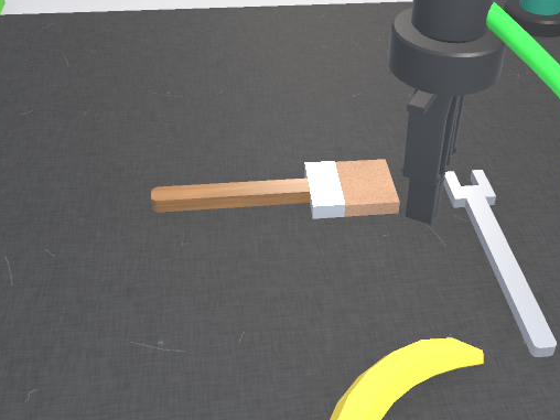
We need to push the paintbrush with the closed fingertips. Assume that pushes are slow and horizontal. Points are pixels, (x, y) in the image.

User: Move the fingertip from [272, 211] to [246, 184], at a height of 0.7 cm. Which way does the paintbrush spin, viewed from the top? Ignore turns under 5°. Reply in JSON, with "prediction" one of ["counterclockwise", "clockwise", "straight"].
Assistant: {"prediction": "clockwise"}
